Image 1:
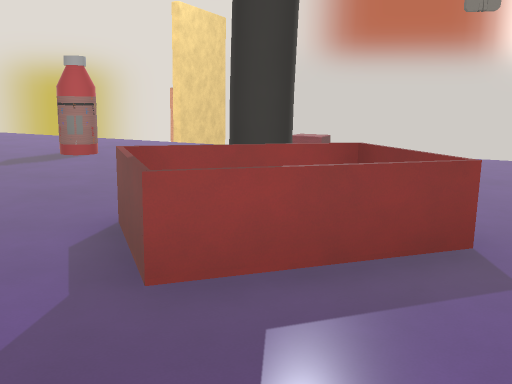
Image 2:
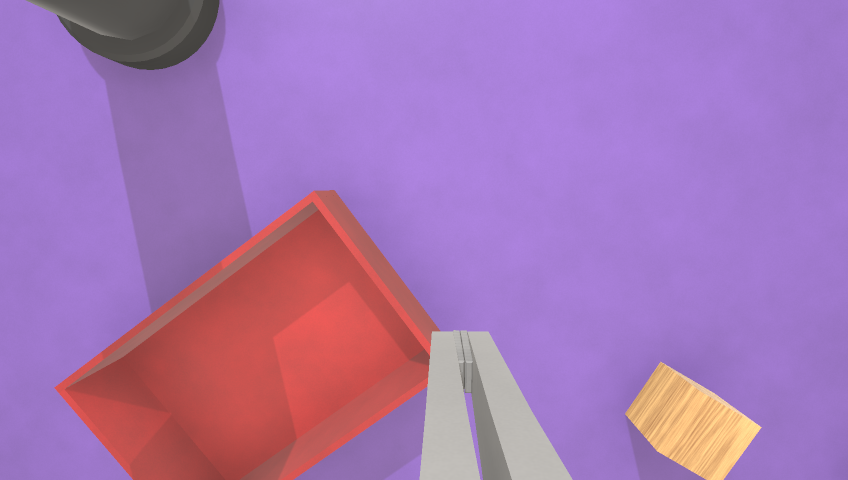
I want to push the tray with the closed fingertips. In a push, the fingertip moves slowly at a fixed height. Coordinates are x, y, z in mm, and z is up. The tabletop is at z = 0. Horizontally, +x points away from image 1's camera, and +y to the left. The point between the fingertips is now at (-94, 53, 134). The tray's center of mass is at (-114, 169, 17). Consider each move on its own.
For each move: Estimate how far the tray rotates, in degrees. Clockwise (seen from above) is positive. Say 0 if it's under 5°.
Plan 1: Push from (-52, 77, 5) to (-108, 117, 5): 15
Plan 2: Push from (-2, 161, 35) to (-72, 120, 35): 21
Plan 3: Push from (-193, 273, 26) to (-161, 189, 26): -15
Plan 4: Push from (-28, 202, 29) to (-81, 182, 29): 0
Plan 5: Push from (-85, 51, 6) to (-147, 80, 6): 19
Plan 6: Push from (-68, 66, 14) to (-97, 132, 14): 0
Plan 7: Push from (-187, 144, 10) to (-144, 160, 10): 0
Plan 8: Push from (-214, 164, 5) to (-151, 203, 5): 20
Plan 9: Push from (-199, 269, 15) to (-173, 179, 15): -21
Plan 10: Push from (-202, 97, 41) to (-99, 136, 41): -27
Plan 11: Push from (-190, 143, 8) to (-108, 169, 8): 0
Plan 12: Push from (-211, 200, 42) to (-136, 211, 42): 24
